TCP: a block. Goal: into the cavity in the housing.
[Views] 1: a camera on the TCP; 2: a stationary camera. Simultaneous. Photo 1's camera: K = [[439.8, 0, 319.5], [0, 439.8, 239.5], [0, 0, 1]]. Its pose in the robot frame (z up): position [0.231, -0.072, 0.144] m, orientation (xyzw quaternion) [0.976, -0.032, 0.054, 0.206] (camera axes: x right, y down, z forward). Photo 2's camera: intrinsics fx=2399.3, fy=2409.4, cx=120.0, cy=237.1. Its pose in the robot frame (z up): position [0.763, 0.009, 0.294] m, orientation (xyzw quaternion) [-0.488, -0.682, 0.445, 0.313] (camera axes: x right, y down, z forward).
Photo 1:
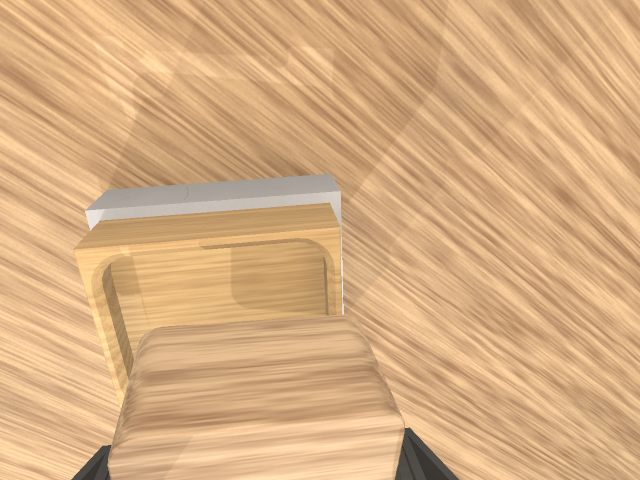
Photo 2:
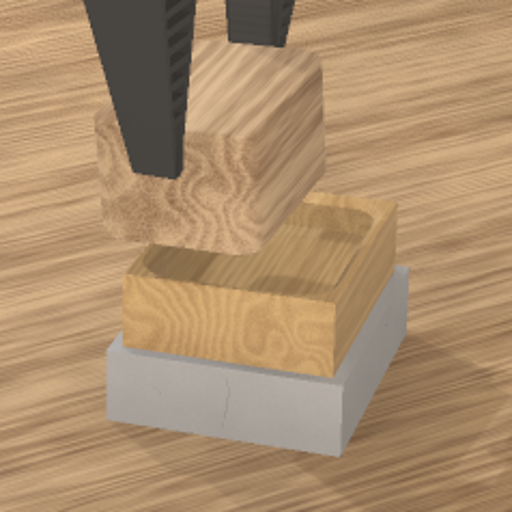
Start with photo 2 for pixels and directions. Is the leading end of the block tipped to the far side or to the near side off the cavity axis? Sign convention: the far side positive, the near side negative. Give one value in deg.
+3

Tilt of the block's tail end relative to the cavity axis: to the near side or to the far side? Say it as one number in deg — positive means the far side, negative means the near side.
-3

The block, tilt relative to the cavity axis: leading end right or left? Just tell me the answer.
Right

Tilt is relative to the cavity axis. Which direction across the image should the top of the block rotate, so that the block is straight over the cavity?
Right

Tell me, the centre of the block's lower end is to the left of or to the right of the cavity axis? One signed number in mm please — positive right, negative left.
-12.4

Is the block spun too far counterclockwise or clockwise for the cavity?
Clockwise

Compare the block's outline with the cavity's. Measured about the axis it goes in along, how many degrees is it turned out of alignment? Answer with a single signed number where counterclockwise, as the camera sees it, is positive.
-5 degrees

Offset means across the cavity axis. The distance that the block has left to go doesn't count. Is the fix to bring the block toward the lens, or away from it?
Away from the lens, 4.6 mm.

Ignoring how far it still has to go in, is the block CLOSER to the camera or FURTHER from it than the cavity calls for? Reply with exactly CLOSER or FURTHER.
CLOSER
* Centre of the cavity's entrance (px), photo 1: x=224, y=329
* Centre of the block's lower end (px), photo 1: x=256, y=386
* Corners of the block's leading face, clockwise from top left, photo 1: x=135, y=327, x=363, y=312, x=349, y=432, x=155, y=455
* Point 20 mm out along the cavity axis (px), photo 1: x=217, y=378
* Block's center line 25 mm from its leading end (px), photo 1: x=263, y=471
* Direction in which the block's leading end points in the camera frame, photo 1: [-0.19, -0.44, 0.88]
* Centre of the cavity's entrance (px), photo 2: x=264, y=236
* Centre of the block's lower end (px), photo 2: x=216, y=200
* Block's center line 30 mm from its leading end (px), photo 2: x=209, y=92
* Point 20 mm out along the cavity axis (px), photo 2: x=265, y=165
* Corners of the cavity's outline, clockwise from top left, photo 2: x=210, y=183, x=380, y=205, x=324, y=295, x=141, y=270
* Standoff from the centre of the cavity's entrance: 12.1 mm
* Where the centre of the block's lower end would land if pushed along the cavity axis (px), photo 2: x=216, y=243
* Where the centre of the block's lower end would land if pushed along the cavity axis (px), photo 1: x=256, y=357

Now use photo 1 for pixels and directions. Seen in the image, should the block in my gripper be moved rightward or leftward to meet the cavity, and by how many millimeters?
Leftward, 9.6 mm

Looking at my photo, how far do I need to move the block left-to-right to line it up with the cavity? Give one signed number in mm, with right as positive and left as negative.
-9.6 mm
